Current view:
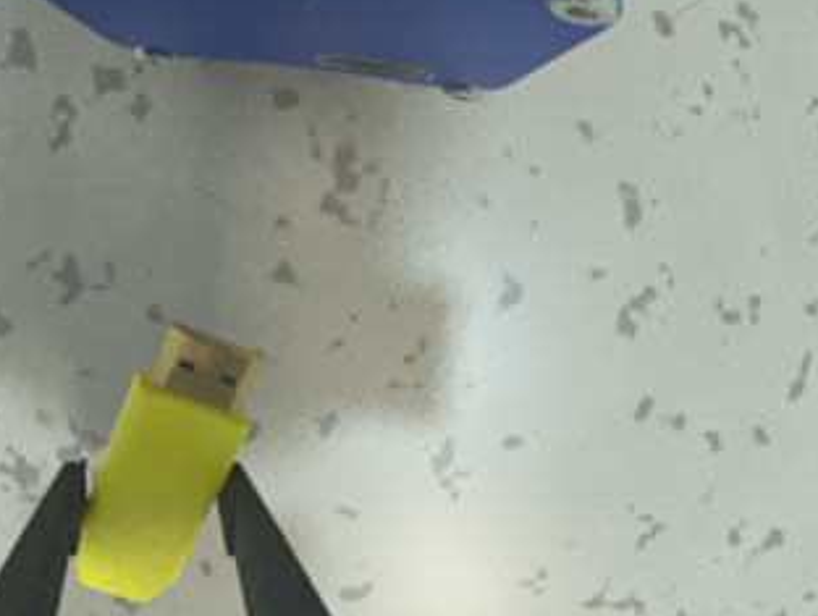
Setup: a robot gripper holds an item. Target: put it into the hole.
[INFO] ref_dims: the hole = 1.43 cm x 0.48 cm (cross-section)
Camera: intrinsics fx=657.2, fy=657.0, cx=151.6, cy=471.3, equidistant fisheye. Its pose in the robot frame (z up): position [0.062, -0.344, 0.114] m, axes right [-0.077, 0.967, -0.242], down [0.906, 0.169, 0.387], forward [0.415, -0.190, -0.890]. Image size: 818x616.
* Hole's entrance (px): [376, 66]
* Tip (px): [218, 340]
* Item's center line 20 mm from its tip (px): [166, 460]
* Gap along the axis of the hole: 0.041 m
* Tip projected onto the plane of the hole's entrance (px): [246, 48]
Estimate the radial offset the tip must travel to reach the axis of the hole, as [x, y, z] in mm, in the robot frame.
[0.0, 17.1, -1.3]
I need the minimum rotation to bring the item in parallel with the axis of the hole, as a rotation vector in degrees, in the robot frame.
[0, 1, 16]
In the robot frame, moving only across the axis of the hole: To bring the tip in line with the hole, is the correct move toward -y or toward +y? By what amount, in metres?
0.017 m +y
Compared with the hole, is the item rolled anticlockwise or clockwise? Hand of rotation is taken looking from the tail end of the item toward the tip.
Clockwise
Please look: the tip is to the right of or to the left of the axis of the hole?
Left
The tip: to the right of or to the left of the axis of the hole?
Left
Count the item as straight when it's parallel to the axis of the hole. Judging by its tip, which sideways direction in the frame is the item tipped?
Right
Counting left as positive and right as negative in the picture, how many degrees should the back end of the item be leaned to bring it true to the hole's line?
-16°
